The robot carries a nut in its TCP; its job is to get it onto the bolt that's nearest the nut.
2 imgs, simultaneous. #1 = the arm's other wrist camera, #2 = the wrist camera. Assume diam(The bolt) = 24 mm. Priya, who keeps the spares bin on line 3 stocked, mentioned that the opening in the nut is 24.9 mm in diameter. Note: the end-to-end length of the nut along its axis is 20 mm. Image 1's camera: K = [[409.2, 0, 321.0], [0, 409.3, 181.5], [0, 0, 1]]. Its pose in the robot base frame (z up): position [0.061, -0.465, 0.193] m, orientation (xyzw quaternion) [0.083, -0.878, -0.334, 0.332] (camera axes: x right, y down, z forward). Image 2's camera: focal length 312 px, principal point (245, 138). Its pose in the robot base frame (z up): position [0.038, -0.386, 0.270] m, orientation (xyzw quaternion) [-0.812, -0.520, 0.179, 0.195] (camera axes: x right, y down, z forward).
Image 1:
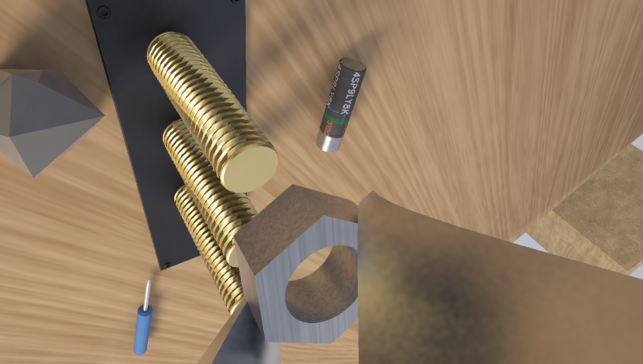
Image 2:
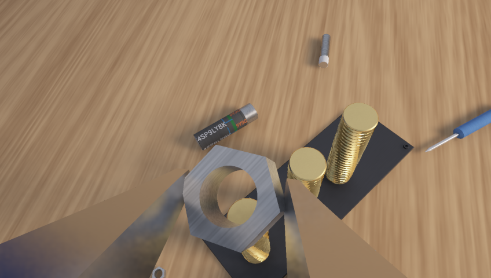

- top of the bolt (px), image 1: (251, 170)
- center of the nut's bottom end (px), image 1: (298, 246)
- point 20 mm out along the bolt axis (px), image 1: (277, 207)
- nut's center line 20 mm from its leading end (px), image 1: (327, 284)
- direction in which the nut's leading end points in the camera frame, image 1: [-0.44, -0.38, 0.82]
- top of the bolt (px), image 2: (246, 216)
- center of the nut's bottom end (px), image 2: (242, 196)
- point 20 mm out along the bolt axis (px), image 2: (243, 205)
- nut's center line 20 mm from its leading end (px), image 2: (227, 196)
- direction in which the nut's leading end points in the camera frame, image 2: [0.28, 0.18, 0.94]
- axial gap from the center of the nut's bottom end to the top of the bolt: 3.7 cm
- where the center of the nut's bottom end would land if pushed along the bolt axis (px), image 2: (248, 219)
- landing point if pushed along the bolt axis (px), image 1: (247, 171)

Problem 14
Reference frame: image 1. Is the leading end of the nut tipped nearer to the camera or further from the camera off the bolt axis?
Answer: further

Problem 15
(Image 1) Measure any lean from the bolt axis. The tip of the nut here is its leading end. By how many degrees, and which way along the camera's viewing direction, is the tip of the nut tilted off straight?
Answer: 22° away from the camera
